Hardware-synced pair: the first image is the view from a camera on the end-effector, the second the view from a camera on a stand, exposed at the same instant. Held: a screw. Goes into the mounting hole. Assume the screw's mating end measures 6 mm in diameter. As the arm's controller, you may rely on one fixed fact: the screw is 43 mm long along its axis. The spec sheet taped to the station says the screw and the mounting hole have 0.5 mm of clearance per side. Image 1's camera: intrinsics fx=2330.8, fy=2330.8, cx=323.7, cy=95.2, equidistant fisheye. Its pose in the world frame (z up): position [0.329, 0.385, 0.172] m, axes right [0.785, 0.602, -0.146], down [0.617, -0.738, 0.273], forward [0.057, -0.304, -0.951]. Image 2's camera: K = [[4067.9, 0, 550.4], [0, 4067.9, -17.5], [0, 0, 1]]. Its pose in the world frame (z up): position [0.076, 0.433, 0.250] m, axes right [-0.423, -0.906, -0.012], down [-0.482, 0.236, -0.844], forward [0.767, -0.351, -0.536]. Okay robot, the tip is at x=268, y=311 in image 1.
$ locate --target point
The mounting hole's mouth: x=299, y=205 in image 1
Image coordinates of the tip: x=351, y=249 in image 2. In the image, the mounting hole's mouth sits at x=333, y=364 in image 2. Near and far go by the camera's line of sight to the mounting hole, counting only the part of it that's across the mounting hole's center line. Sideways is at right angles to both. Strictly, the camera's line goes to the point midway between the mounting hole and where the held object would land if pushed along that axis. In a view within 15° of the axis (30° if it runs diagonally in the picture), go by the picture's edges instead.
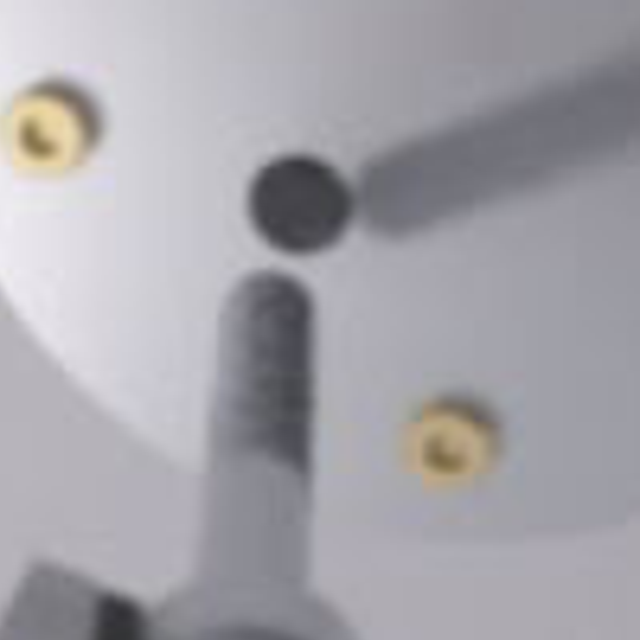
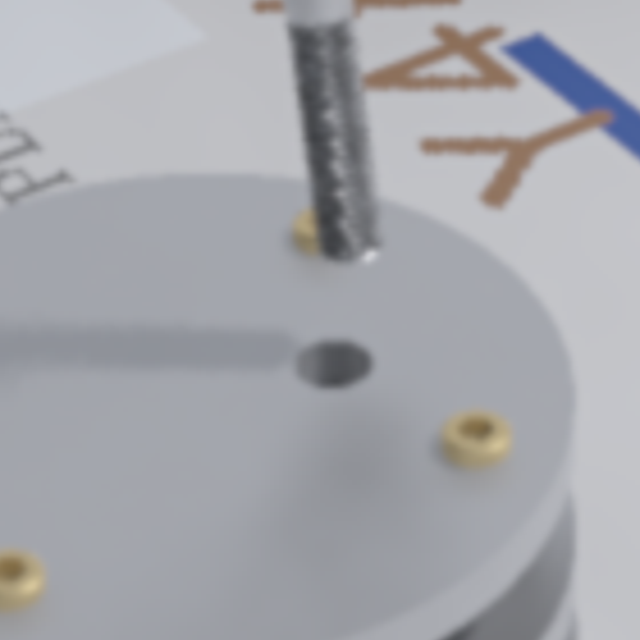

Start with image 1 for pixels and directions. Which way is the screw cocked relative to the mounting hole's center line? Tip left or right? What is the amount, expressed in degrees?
Left, 9 degrees
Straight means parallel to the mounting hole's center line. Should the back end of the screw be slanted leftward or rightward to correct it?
It should be slanted leftward.
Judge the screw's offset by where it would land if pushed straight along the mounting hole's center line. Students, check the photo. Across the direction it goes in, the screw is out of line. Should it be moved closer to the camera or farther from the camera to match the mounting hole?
Closer
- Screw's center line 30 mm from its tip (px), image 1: x=251, y=577
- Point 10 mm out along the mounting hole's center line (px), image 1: x=273, y=257
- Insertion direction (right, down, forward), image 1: [0.15, -0.27, 0.95]
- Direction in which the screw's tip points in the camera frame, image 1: [0.01, -0.35, 0.94]
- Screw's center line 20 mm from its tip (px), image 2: x=323, y=41
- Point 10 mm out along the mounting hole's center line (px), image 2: x=328, y=271
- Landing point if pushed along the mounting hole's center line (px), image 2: x=355, y=343
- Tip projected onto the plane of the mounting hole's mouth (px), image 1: x=295, y=255
